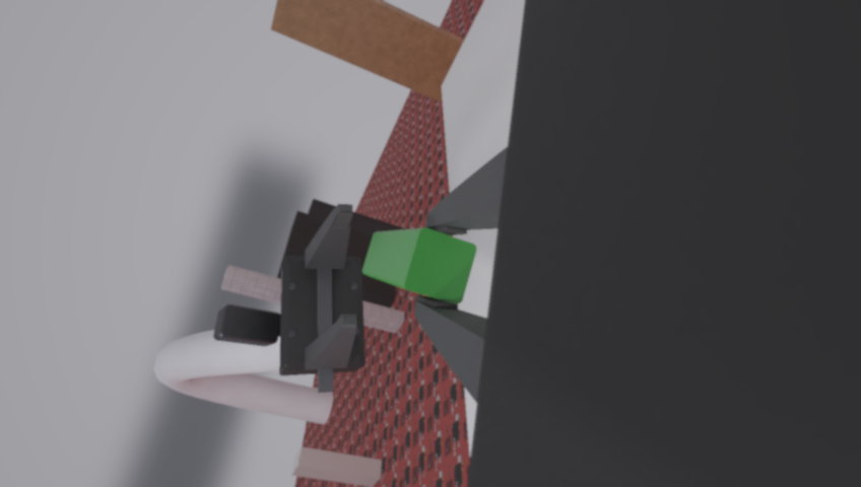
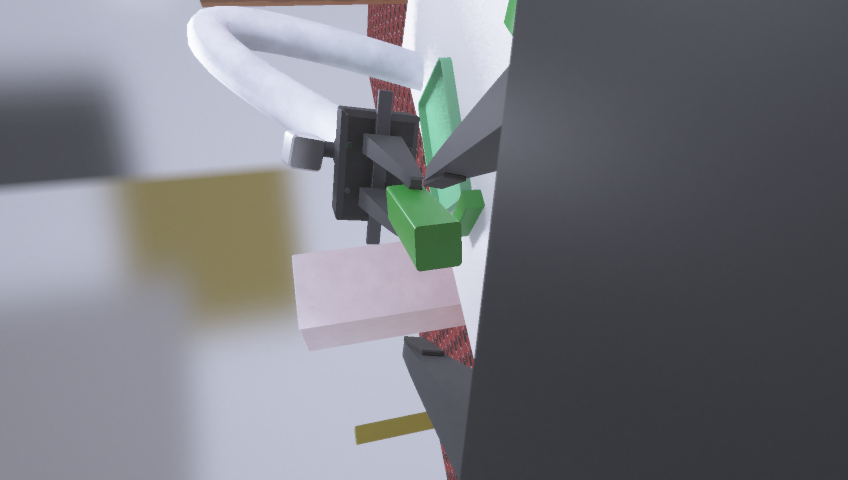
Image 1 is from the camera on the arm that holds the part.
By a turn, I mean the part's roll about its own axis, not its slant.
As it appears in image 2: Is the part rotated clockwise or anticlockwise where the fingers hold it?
Anticlockwise
